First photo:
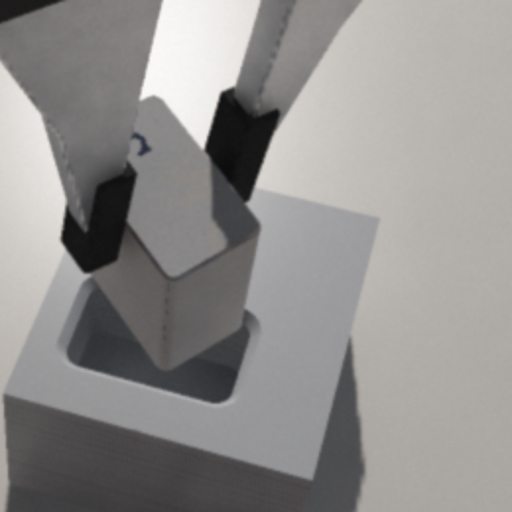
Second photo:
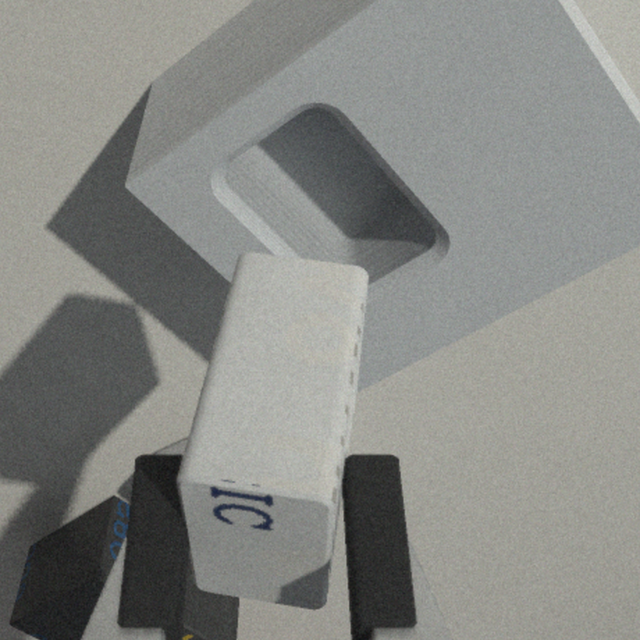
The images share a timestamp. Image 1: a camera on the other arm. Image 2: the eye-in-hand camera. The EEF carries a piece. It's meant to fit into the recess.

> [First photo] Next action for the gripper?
Swing the piece's rear end 12 degrees to the far side, pivoting on its leading end. Roll it 40 degrees counterclockwise, as seen from its rear end. Move the piece 1.5 mm right and 5.9 mm to the far side. Then push it straight in.
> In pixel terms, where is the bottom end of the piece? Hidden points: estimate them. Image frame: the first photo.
[157, 286]
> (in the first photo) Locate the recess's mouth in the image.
[159, 337]
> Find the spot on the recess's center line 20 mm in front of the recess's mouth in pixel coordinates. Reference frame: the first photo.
[166, 275]
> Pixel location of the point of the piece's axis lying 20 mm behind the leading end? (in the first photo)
[160, 233]
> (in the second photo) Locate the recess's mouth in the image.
[332, 215]
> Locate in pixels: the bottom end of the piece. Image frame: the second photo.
[301, 327]
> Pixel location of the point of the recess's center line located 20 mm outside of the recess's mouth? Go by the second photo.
[334, 294]
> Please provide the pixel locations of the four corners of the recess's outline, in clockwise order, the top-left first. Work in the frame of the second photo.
[213, 180], [320, 105], [446, 248], [343, 307]
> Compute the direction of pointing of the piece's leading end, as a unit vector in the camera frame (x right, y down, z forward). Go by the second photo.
[0.18, -0.74, 0.64]
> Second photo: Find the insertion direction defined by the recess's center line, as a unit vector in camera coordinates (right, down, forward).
[0.04, -0.65, 0.76]
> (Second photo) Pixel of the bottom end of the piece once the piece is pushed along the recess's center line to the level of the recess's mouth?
[302, 232]
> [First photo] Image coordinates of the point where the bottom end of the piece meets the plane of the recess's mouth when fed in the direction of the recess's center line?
[149, 360]
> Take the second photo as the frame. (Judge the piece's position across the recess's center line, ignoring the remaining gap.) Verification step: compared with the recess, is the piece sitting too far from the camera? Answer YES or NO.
YES
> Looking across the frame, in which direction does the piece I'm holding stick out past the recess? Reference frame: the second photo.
To the left.
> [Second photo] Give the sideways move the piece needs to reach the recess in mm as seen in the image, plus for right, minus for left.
+5.0 mm
